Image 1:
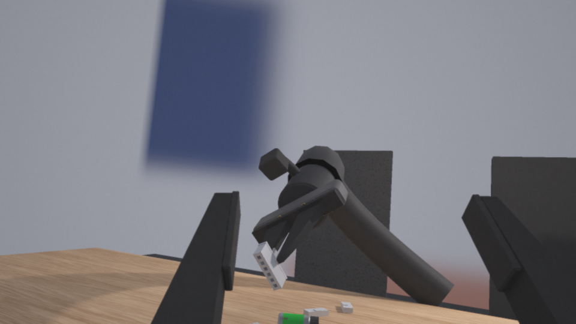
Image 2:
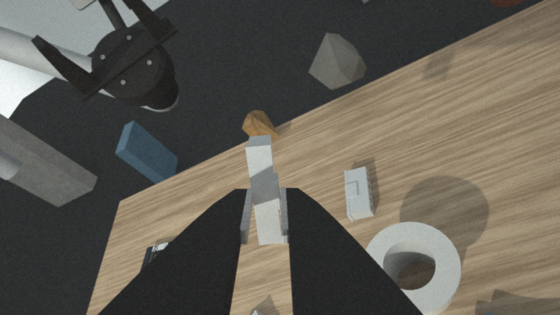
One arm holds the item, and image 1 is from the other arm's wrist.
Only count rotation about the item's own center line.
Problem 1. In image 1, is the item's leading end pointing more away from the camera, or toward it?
Toward

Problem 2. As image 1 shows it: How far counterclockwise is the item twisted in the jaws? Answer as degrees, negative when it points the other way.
-5

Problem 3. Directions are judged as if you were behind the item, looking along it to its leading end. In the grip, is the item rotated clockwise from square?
No

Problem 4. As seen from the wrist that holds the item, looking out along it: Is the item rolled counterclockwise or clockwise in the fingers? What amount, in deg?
5° counterclockwise

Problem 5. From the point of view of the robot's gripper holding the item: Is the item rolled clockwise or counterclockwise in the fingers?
Counterclockwise
